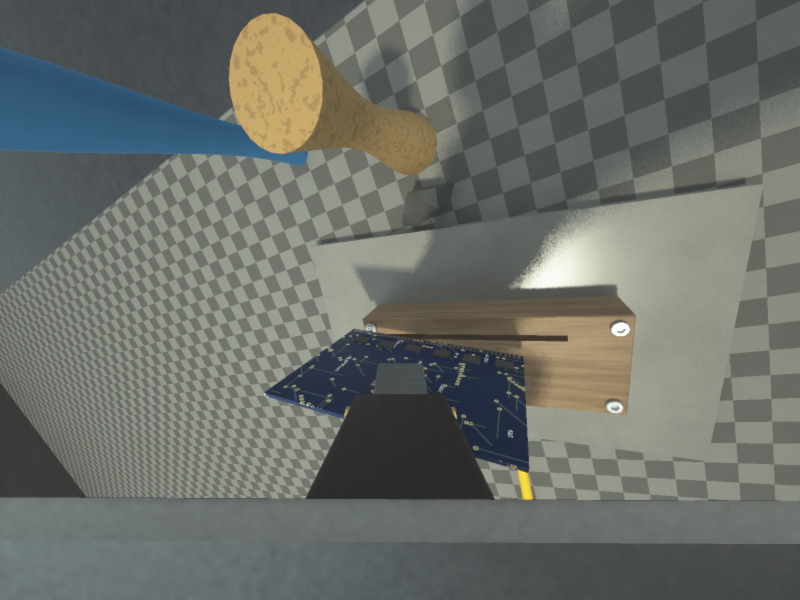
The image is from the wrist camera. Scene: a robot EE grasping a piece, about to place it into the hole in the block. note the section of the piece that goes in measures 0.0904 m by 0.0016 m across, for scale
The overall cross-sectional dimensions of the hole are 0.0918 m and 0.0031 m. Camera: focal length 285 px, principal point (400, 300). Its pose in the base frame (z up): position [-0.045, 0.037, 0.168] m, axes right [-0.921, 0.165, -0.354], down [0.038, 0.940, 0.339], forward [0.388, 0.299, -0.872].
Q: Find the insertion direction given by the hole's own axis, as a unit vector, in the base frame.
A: [0.00, 0.00, -1.00]
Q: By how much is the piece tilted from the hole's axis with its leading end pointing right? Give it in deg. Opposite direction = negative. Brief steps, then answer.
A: Leading end at (429, 342)
20 mm back along its center line: (418, 359)
If it were straight, that would be at (418, 362)
The difference has a component of 1.4 px left
At about 2.19 px/mm, that's 1.4 / 2.19 = 0.6 mm
Its back end leans asin(0.6 / 20) = 2° that way, so its leading end points right
Answer: 2
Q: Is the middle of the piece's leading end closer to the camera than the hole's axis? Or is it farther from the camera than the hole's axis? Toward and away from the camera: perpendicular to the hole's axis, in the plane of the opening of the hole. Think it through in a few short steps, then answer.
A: Leading end at (429, 342), hole at (466, 337)
Gap along the axis ≈ 6.1 mm
Pushed straight in, it lands at (432, 336)
Its miss has a component of 13.5 px farther from the camera
Scale that way ≈ 1.64 px/mm
Offset = 13.5 / 1.64 = 8.2 mm
Answer: Farther
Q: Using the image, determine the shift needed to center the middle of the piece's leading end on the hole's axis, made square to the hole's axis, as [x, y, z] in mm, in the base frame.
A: [-17.9, 0.0, 0.0]
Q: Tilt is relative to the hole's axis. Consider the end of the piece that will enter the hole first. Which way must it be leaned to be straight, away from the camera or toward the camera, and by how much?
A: Toward the camera, 4°
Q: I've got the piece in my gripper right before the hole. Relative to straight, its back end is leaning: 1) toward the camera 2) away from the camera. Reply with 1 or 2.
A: 1
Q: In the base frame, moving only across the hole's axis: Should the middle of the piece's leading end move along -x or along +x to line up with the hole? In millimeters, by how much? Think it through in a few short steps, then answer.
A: Move right ≈ 15.9 mm, along [-0.89, 0.46, 0.00]
Move farther from the camera ≈ -8.2 mm, along [0.46, 0.89, 0.00]
x: 15.9 × -0.89 + -8.2 × 0.46 = -17.9 mm
Answer: -x, 17.9 mm
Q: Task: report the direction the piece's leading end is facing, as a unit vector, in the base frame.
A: [0.00, 0.07, -1.00]
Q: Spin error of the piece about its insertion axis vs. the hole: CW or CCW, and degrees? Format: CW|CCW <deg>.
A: CW 9
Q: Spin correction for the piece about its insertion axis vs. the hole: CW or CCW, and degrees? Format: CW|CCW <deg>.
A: CCW 9
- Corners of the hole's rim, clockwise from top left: (387, 333), (566, 335), (565, 341), (388, 338)
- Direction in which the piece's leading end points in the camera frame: [0.36, -0.27, 0.89]
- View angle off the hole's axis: 29°
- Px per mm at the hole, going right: 2.0
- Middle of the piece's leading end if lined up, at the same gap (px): (464, 342)
